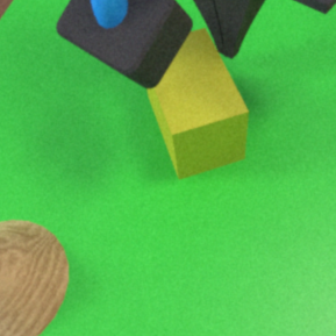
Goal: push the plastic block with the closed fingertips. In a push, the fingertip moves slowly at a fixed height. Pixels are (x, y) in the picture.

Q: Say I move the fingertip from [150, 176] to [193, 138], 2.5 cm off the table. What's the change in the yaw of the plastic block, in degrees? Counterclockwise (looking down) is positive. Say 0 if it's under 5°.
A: 15
